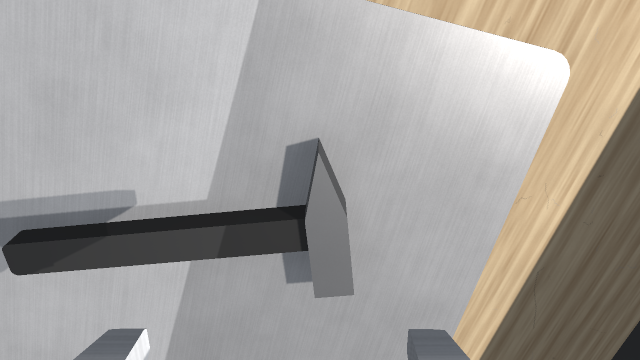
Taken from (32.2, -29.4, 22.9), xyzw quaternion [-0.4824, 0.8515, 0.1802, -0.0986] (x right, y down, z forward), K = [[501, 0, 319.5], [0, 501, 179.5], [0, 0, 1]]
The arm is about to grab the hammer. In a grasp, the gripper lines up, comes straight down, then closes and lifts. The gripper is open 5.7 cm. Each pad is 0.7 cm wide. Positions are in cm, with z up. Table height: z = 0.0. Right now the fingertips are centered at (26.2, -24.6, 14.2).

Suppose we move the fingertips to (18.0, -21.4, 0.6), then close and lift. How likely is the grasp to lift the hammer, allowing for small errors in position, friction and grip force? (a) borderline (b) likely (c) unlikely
a
